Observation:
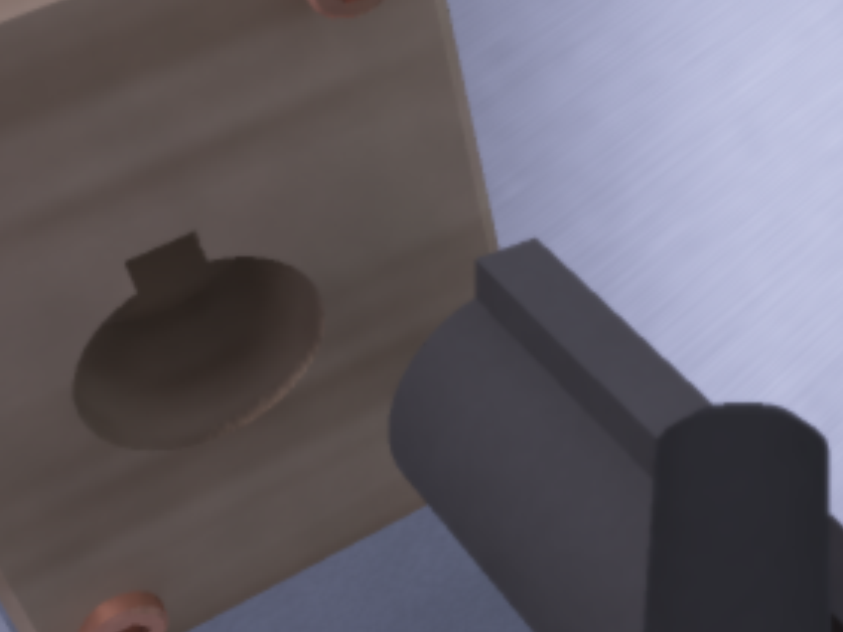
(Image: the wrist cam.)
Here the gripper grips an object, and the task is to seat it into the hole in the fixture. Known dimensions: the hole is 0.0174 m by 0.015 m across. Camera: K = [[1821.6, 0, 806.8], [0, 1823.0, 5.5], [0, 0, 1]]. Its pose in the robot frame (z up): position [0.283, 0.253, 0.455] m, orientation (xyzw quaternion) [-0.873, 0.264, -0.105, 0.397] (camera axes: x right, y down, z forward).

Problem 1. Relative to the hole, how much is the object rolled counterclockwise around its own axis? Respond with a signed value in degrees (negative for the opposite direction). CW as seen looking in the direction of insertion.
-13
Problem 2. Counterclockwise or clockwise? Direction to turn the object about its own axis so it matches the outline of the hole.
counterclockwise
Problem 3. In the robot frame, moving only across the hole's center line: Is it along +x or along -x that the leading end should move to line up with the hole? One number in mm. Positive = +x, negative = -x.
-13.7
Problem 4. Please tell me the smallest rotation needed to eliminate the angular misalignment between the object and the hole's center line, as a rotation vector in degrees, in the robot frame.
[7, 0, -6]
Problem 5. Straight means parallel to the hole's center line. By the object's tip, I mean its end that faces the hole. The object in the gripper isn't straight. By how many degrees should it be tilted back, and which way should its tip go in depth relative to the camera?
6°, tip toward the camera
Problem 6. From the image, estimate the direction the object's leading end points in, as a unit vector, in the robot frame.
[-0.11, 0.99, -0.11]
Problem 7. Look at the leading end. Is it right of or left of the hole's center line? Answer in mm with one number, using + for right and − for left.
13.7
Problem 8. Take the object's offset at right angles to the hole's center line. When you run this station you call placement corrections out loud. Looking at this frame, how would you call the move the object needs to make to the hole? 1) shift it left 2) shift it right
1
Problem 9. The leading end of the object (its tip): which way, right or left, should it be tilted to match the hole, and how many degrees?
Right, 7°
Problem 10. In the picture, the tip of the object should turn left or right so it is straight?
right
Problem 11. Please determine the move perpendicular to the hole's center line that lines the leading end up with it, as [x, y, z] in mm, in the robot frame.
[-13.7, 0.0, -0.6]
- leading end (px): (497, 378)
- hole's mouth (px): (203, 355)
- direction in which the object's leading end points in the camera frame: [-0.63, -0.41, 0.66]
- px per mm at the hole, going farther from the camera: 11.2
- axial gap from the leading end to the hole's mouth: 11.9 mm
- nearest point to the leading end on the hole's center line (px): (274, 499)
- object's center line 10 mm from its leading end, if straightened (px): (576, 502)
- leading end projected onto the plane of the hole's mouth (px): (414, 249)
